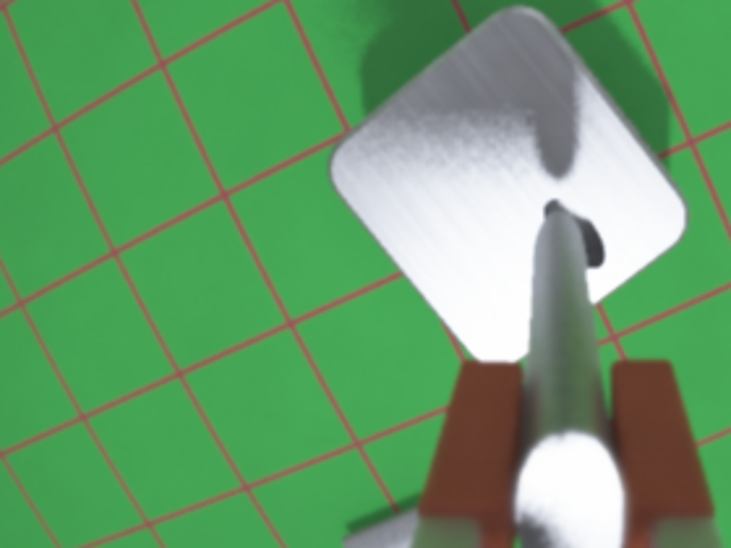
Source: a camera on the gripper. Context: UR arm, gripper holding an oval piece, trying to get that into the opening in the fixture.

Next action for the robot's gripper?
Twist the oval piece 38° counterclockwise, as seen from its back end. Move the oval piece 3.4 mm right and 3.9 mm toward the bottom of the picture. Then slide it straight in.
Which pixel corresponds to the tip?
(558, 262)
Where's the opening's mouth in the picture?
(574, 234)
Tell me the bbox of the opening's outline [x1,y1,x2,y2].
[542, 198, 606, 270]
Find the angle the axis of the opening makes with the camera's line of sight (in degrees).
13
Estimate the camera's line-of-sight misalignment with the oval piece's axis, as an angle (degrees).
16
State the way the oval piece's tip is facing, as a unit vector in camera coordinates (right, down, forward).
[-0.02, -0.21, 0.98]
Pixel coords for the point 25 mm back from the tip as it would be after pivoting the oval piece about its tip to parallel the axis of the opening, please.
(557, 302)
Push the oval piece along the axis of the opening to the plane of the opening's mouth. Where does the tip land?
(560, 218)
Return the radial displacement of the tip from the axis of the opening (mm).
5.2
